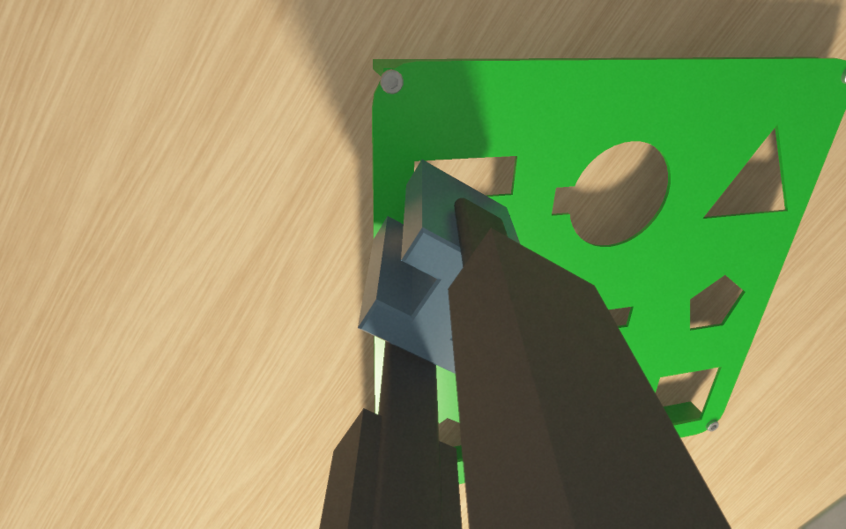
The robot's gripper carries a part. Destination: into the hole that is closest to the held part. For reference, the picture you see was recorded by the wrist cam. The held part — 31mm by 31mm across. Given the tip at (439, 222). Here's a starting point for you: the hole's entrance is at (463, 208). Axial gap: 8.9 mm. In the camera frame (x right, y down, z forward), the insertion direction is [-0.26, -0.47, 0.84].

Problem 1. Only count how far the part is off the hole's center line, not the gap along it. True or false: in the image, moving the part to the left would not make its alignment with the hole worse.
False
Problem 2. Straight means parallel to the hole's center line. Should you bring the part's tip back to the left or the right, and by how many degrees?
The left, 15.2°
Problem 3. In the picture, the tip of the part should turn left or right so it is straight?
left
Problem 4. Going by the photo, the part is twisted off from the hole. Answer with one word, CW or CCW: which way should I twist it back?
CCW
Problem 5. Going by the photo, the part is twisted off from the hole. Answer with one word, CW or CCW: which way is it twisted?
CW
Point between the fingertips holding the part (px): (443, 264)
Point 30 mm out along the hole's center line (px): (497, 248)
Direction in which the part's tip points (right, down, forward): [0.00, -0.46, 0.89]
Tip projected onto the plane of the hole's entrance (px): (431, 211)
